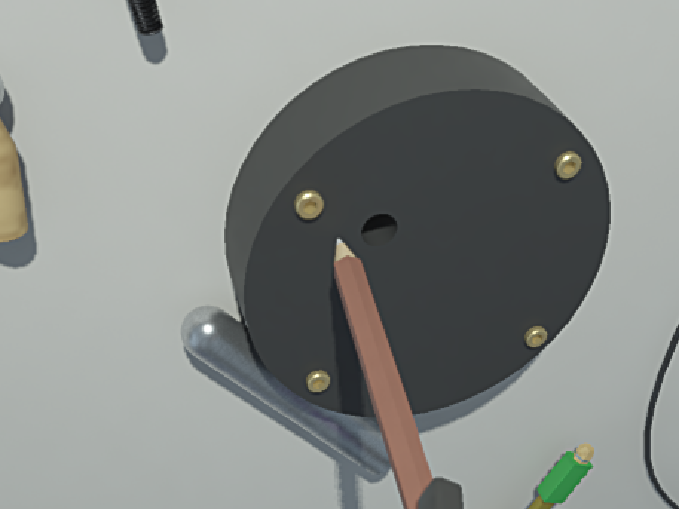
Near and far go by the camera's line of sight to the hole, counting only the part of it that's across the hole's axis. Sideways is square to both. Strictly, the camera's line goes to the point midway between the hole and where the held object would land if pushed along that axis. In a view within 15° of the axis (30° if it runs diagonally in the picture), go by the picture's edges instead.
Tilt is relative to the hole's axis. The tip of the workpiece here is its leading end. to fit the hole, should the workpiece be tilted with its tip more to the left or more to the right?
left
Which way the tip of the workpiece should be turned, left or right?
It should be turned to the left.
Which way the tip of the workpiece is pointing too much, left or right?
It points too much to the right.
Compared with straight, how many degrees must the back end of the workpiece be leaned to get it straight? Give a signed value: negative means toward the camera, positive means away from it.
-2°
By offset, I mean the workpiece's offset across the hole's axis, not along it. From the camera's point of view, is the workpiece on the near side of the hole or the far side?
The near side.
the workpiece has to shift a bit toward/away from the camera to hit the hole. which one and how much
away, 4.4 mm
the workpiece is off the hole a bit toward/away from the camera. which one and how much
toward, 4.4 mm
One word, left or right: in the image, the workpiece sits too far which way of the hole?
left
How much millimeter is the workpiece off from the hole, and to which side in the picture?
10.2 mm to the left
